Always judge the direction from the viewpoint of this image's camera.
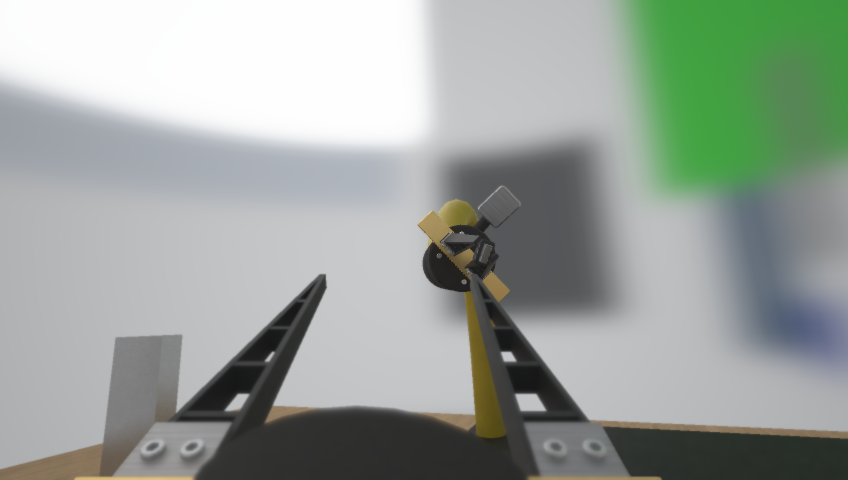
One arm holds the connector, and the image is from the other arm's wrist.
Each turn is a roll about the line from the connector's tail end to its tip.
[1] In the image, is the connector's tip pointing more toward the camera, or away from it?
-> toward
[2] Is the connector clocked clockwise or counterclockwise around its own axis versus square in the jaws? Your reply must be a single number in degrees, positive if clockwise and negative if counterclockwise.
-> -28
